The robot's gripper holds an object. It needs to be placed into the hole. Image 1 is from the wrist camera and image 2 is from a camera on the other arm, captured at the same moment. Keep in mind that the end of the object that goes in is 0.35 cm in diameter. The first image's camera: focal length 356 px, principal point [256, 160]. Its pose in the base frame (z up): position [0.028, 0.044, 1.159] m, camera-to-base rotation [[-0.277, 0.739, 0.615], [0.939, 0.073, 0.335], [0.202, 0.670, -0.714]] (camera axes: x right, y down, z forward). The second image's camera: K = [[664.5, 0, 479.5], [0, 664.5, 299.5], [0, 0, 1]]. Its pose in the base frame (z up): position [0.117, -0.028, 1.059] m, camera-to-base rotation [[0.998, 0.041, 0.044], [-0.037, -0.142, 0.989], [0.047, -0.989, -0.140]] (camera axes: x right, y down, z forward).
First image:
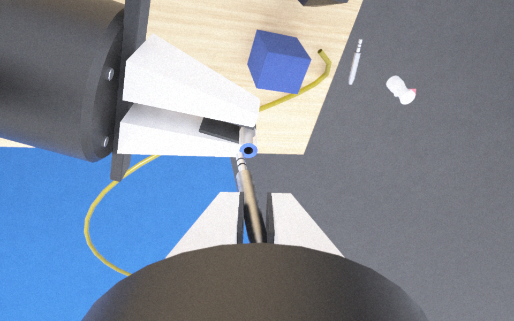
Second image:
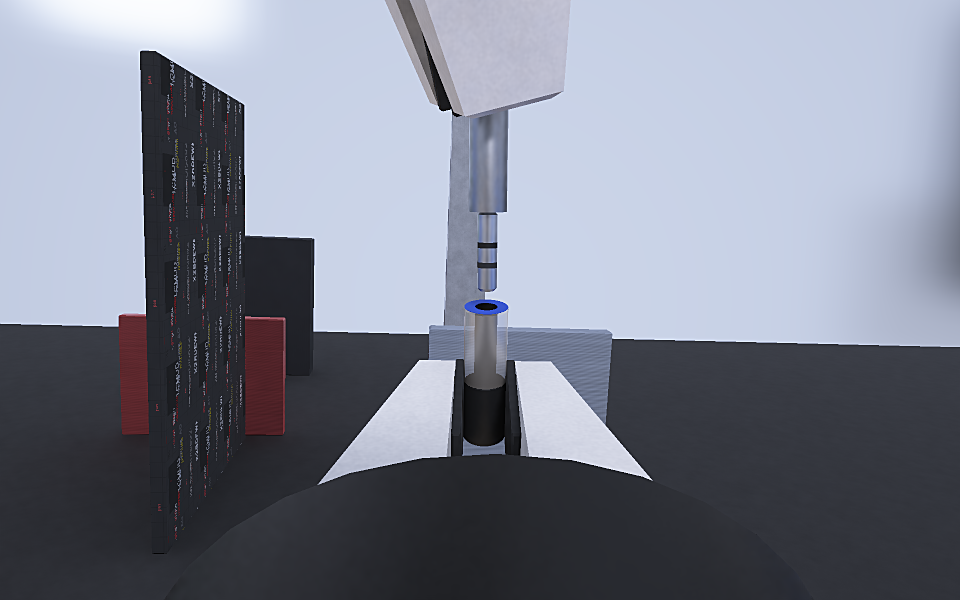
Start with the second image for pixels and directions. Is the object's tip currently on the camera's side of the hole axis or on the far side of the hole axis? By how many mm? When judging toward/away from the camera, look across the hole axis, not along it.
camera's side, 4.2 mm
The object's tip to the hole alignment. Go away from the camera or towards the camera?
away
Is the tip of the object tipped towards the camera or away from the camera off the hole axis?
towards
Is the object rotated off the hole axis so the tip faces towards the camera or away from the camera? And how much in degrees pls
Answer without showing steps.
towards, 8°
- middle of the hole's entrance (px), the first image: [248, 150]
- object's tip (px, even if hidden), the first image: [239, 154]
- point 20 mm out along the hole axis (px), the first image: [249, 179]
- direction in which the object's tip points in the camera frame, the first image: [-0.17, -0.64, 0.75]
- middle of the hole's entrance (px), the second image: [486, 306]
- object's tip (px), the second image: [486, 290]
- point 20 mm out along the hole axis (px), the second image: [488, 200]
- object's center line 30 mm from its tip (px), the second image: [488, 116]
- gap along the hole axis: 4.5 mm
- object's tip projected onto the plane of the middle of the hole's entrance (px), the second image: [486, 314]
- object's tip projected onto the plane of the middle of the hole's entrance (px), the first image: [239, 148]
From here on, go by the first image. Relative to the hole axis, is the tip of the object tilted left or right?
left
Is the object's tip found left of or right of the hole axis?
left
